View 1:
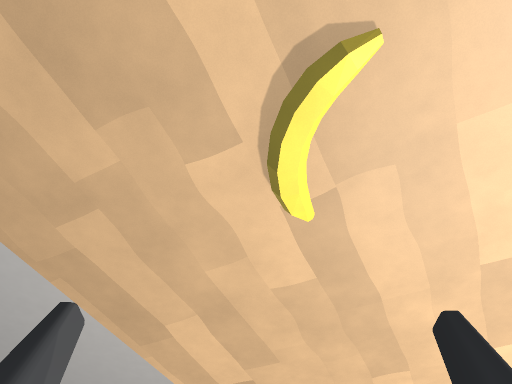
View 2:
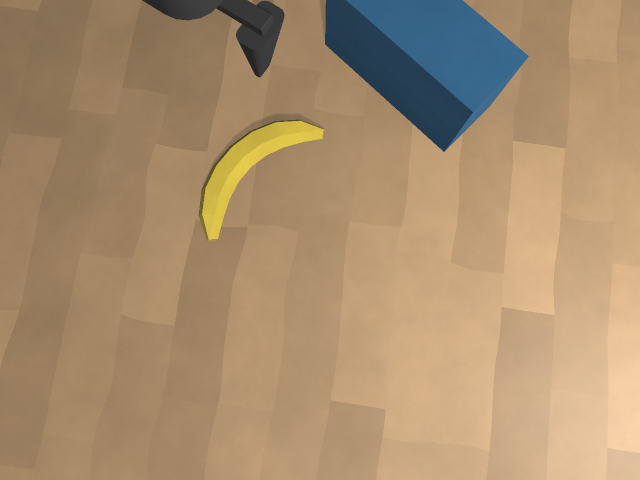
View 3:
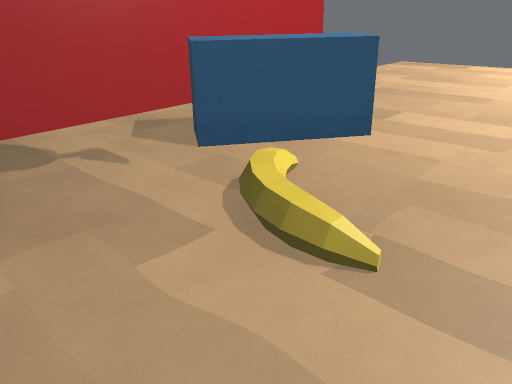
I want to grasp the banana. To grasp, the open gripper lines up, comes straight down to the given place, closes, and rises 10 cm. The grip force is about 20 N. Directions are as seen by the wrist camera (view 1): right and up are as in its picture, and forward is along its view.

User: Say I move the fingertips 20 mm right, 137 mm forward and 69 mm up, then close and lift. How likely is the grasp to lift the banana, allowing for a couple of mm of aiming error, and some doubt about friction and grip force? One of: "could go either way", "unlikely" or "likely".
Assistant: could go either way

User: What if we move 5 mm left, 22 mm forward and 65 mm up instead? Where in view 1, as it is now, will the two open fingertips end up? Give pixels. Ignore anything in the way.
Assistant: [100, 103] and [389, 107]

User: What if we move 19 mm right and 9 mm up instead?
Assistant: [149, 282] and [505, 289]

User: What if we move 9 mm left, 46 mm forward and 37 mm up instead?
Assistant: [114, 185] and [355, 189]

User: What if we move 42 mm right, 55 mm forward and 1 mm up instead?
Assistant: [240, 267] and [467, 271]

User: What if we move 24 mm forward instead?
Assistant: [116, 288] and [399, 294]
